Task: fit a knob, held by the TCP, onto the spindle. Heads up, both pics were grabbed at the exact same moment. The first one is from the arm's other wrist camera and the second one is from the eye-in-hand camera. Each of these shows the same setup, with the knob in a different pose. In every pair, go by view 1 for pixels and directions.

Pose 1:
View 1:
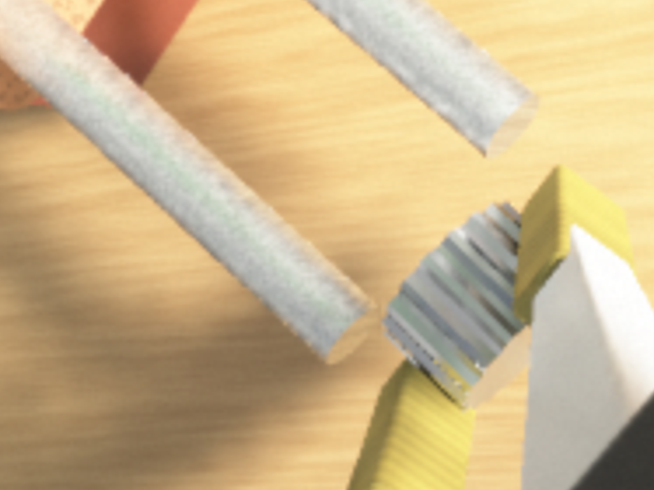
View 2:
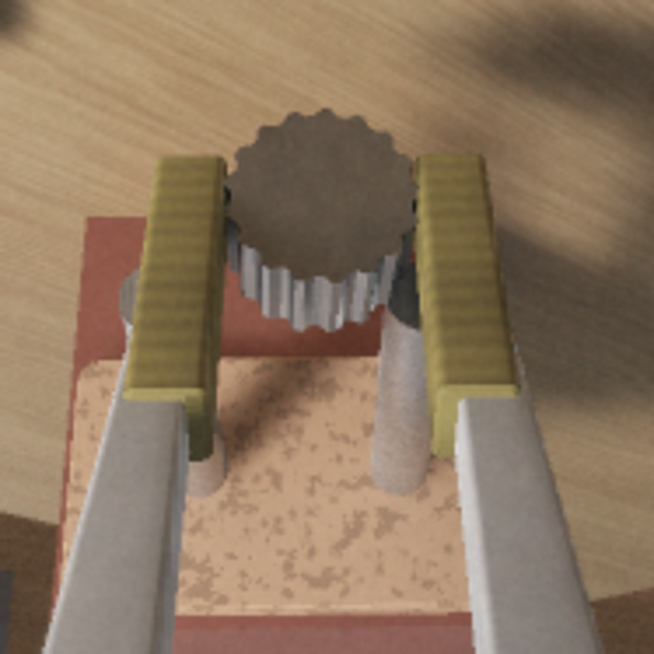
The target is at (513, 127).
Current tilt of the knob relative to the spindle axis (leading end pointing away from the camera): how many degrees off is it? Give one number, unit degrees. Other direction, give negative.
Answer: 1

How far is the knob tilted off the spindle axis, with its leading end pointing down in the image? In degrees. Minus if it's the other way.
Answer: -2
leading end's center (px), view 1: (447, 268)
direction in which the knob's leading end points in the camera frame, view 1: [-0.71, -0.68, 0.19]
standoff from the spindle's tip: 2.5 mm

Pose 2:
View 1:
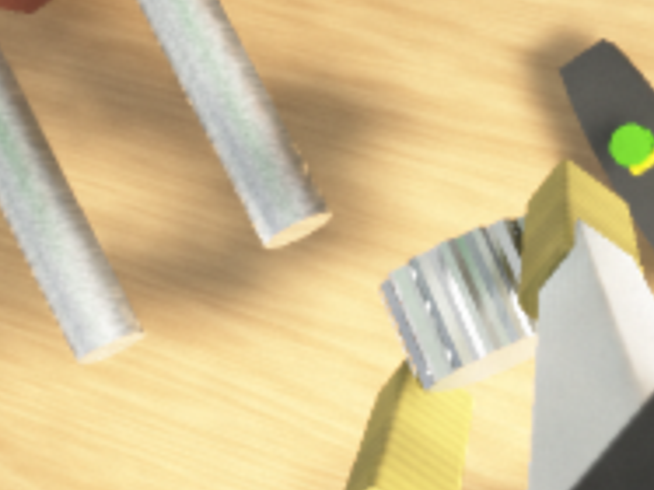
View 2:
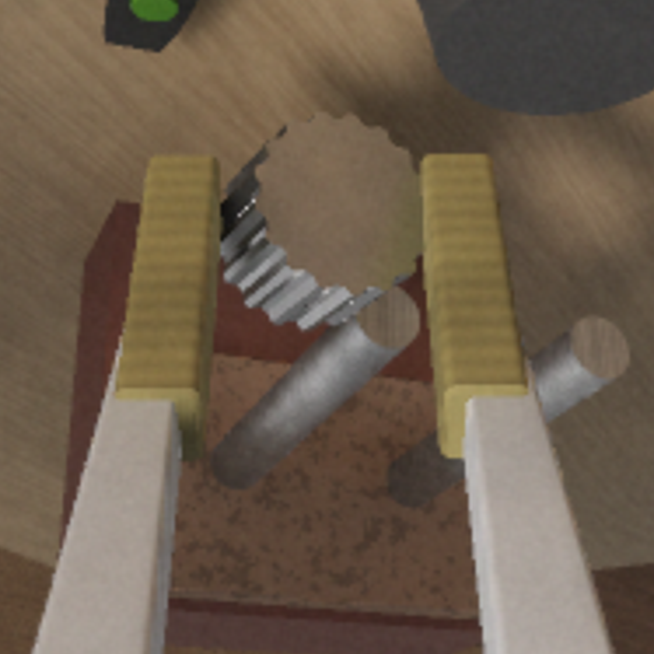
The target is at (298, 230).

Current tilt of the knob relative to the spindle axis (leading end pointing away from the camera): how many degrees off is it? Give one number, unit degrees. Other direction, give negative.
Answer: 4

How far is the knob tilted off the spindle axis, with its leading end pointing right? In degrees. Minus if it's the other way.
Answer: 4
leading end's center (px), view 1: (461, 254)
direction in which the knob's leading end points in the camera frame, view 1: [-0.41, -0.90, 0.17]
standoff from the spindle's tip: 12.2 mm

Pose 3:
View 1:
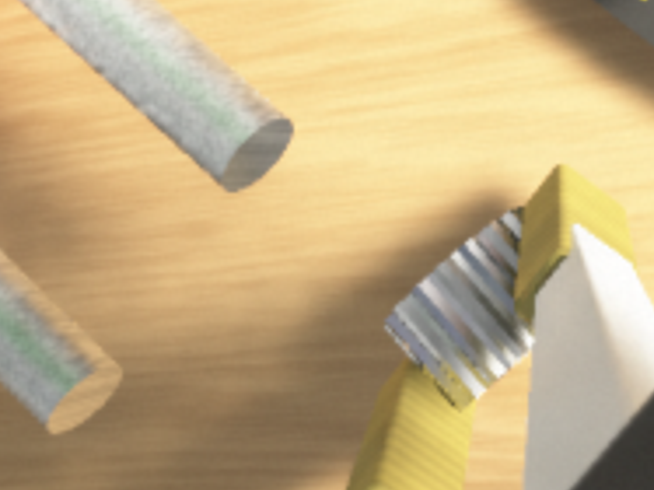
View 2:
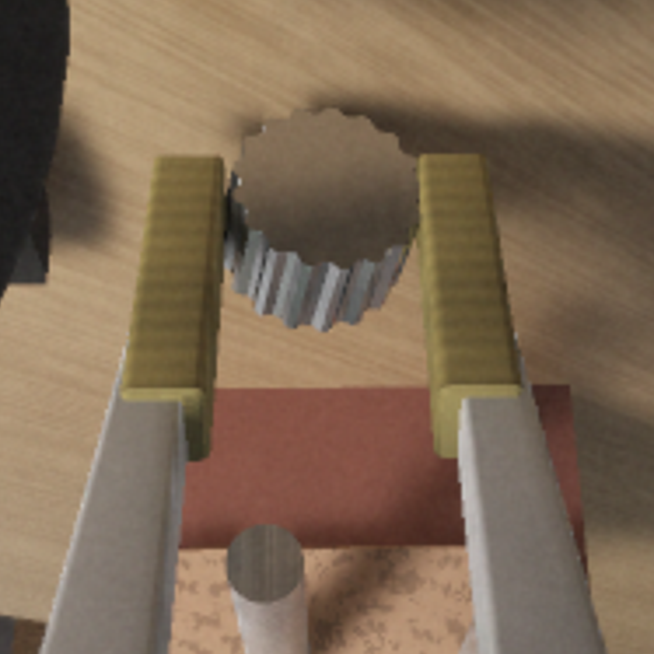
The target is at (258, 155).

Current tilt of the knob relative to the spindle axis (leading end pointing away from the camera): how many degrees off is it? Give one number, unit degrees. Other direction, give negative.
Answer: -8

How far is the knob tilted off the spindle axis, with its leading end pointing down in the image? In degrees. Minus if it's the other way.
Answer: -7
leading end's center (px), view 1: (453, 266)
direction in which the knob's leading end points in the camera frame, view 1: [-0.66, -0.75, 0.05]
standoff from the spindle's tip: 12.7 mm

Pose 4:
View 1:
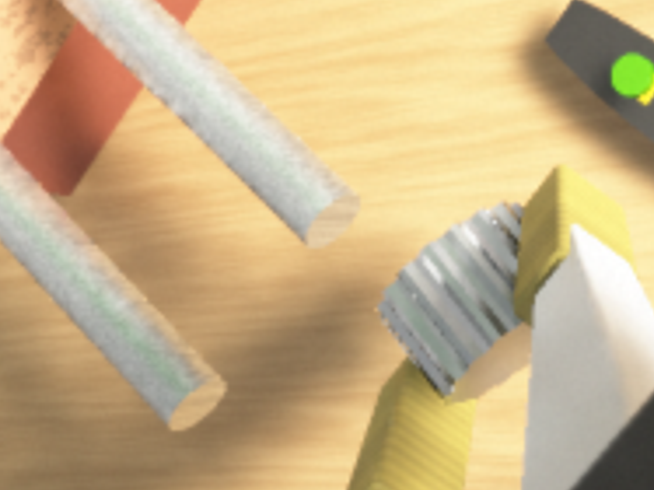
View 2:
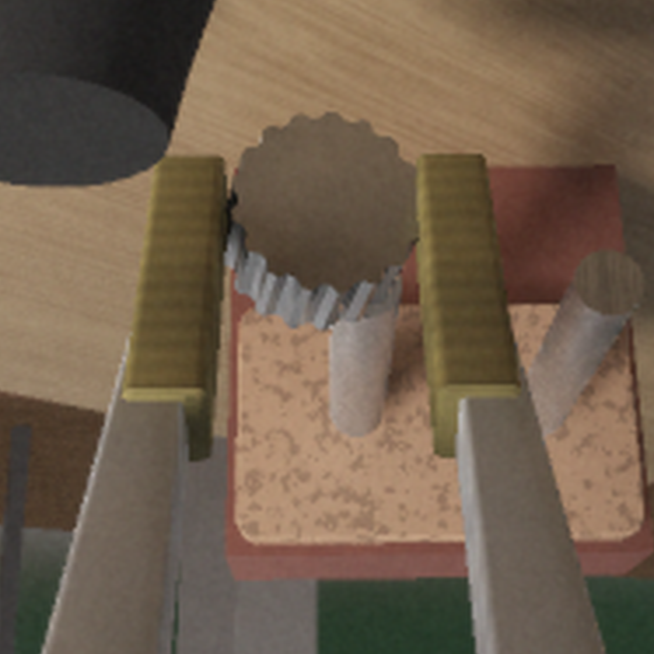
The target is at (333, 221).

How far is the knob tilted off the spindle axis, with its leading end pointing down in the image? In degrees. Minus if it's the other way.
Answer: -8
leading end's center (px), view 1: (451, 261)
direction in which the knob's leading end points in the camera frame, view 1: [-0.61, -0.75, 0.24]
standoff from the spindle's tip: 15.2 mm

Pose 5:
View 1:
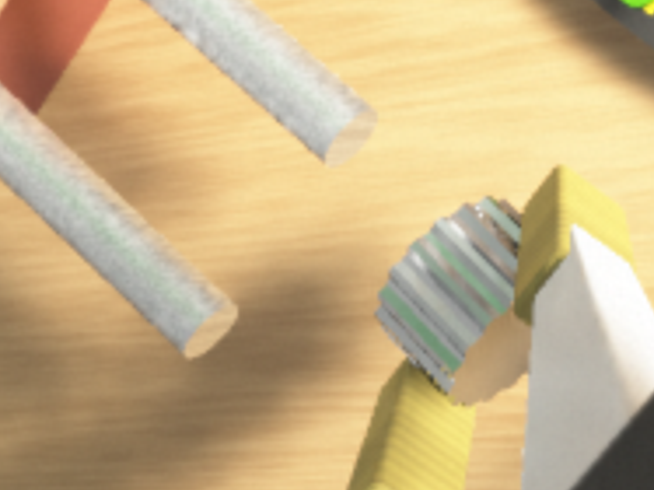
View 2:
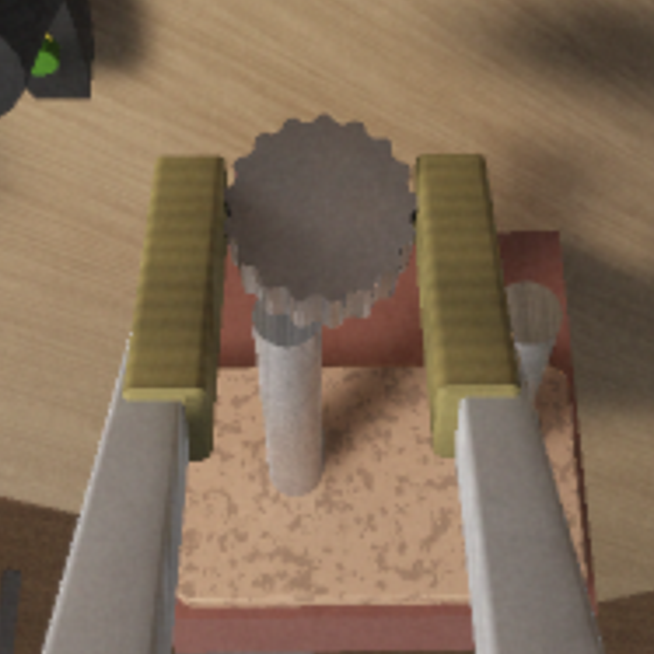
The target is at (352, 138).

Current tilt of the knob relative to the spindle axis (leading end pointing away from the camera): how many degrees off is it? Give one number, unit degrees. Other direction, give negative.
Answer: 11
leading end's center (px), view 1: (446, 265)
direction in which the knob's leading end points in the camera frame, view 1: [-0.66, -0.65, 0.37]
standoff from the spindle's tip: 17.9 mm

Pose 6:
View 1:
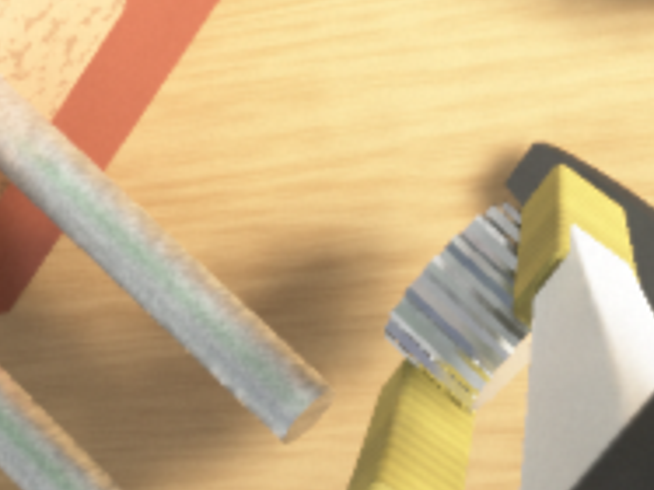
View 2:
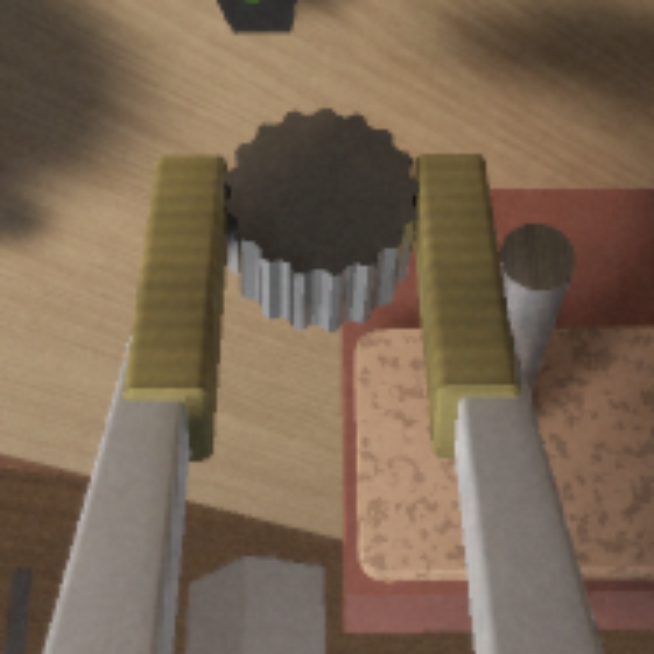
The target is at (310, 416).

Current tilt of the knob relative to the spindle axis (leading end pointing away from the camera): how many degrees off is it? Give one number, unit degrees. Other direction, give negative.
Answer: -3

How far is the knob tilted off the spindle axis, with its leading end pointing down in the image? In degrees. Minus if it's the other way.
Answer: -1
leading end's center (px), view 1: (447, 270)
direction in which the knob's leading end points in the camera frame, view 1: [-0.73, -0.67, 0.14]
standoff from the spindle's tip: 2.3 mm
